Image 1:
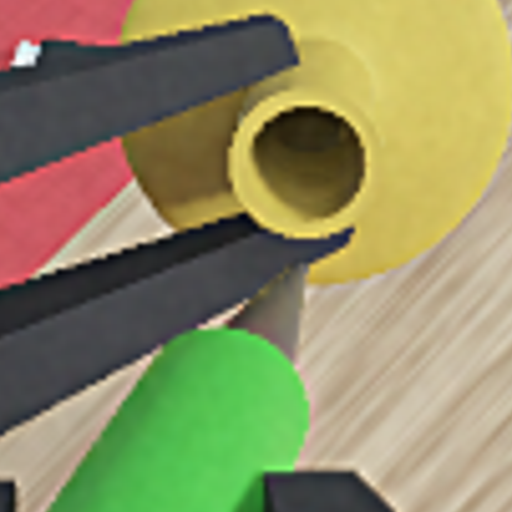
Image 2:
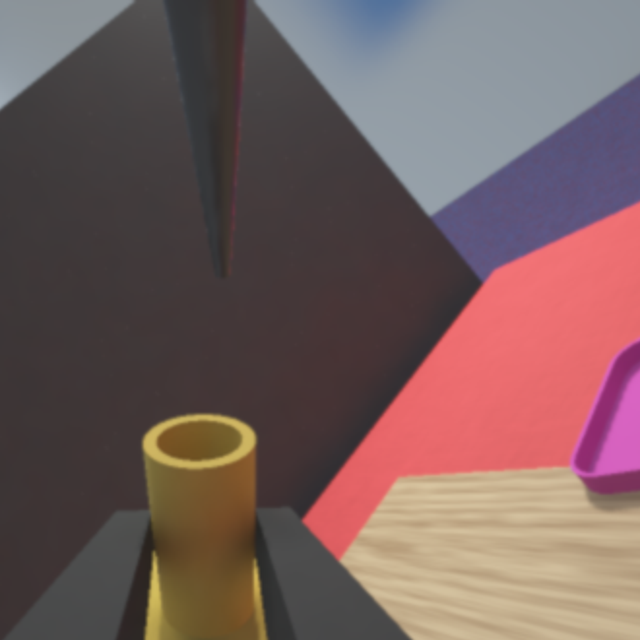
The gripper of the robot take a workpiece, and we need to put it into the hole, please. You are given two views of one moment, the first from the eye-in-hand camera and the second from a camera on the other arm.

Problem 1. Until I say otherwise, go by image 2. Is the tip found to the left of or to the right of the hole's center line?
Right

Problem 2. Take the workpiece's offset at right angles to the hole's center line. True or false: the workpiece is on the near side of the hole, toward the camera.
True

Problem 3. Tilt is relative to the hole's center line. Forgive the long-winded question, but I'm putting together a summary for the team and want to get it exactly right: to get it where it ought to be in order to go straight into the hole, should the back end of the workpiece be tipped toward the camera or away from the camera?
Away

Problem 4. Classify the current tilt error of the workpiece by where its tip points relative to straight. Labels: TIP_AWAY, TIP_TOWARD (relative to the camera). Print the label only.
TIP_AWAY

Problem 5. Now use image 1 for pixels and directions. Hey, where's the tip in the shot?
(298,270)

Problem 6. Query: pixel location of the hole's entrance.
(306,164)

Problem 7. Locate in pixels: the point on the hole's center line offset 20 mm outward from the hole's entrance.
(303,206)

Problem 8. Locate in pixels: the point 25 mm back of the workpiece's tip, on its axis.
(255,349)

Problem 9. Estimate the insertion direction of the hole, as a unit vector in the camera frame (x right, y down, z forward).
[0.09, -0.37, 0.92]

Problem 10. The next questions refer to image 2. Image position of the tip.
(222,275)

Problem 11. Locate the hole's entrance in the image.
(199,439)

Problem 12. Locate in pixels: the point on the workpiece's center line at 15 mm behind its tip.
(215,163)

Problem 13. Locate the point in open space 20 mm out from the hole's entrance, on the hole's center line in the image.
(193,329)

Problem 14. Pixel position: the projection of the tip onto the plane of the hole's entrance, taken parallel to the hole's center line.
(226,443)

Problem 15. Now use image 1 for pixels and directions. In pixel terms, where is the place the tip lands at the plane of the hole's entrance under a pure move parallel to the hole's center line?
(303,202)

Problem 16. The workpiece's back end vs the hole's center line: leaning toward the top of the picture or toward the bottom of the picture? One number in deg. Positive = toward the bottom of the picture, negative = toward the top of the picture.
0
